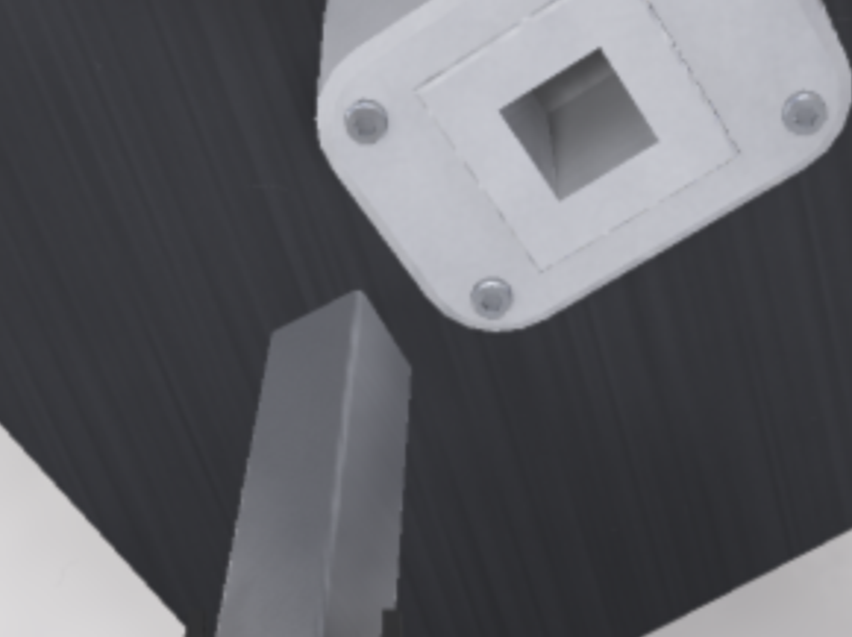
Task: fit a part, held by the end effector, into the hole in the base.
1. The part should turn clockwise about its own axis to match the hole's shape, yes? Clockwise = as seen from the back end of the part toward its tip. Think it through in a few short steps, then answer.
Across its tip, its midline runs from (296, 376) to (387, 330)
Matched to the hole, that would run from (298, 378) to (385, 327)
So it's rolled about 4° clockwise
=> no

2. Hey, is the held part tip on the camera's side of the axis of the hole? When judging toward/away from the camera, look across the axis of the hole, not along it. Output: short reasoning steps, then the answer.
Tip at (341, 353), hole at (579, 126)
Gap along the axis ≈ 1.6 mm
Pushed straight in, it lands at (341, 345)
Its miss has a component of 206.5 px away from the camera
Scale that way ≈ 9.97 px/mm
Offset = 206.5 / 9.97 = 20.7 mm
=> no

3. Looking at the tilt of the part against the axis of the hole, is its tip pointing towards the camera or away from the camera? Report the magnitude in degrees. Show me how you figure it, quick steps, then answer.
Tip at (341, 353)
30 mm back along its center line: (320, 520)
If it were straight, that would be at (333, 530)
The difference has a component of 10.0 px towards the camera
At about 10.1 px/mm, that's 10.0 / 10.1 = 1.0 mm
Its back end leans asin(1.0 / 30) = 2° that way, so its tip points away from the camera
=> away, 2°

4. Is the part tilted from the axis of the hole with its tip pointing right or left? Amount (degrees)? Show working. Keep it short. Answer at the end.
Tip at (341, 353)
30 mm back along its center line: (320, 520)
If it were straight, that would be at (333, 530)
The difference has a component of 11.8 px left
At about 12.07 px/mm, that's 11.8 / 12.07 = 1.0 mm
Its back end leans asin(1.0 / 30) = 2° that way, so its tip points right
=> right, 2°
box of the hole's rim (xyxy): [497, 46, 659, 201]
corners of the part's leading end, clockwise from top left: (268, 334), (360, 287), (413, 372), (323, 416)
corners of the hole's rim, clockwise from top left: (497, 110), (599, 46), (659, 141), (559, 201)
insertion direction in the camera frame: [-0.01, -0.60, 0.80]
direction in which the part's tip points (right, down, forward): [0.02, -0.58, 0.82]
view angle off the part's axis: 27°
